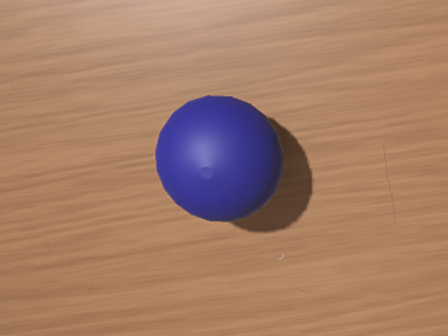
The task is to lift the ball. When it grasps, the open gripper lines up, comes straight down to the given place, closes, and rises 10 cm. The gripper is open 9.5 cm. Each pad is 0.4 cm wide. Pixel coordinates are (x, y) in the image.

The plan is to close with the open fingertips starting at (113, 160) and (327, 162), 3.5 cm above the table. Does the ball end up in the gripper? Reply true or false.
true
